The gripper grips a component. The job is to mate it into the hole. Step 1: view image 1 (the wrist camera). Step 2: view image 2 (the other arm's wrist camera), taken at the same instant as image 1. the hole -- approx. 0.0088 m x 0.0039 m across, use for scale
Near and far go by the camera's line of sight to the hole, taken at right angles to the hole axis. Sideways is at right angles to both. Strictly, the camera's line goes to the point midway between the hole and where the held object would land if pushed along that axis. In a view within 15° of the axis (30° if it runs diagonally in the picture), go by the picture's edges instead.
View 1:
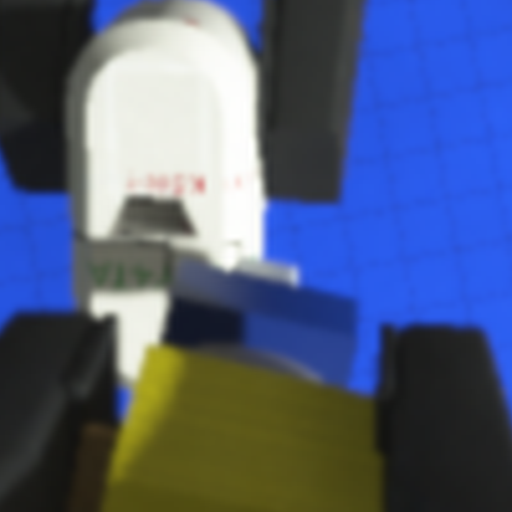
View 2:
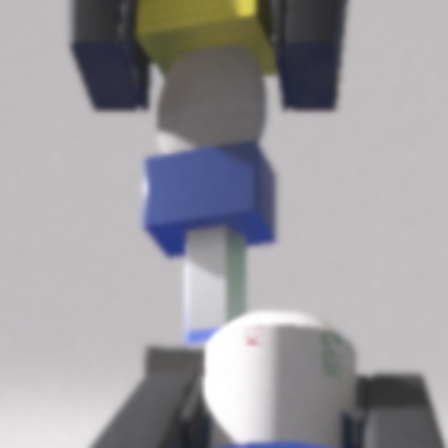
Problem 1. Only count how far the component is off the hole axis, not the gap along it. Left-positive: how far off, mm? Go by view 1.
-11.5 mm
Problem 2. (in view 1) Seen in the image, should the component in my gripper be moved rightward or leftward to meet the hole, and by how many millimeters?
Leftward, 11.5 mm
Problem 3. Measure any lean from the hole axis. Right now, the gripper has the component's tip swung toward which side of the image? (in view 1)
Left
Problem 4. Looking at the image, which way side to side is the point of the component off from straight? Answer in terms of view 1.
Left
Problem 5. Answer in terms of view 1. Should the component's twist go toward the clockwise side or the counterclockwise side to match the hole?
counterclockwise
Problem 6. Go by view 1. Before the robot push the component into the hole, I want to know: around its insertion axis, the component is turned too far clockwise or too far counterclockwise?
Too far clockwise
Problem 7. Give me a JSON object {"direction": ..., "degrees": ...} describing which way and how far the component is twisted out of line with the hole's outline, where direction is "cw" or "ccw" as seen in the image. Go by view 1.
{"direction": "cw", "degrees": 12.3}
